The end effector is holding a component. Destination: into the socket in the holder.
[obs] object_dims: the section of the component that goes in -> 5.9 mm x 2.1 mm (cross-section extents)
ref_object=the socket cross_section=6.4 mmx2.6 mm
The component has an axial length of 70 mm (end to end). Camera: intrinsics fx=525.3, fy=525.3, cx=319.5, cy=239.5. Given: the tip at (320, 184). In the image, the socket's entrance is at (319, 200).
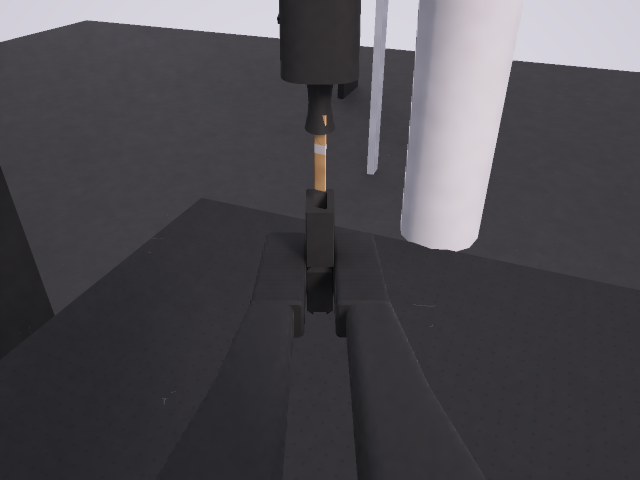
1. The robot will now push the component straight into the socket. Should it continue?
Yes. It's lined up and straight, so push it straight in.
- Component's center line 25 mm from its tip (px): (320, 38)
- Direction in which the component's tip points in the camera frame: [0.00, 0.84, 0.55]
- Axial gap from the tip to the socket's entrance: 3 mm
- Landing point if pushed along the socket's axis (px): (320, 200)
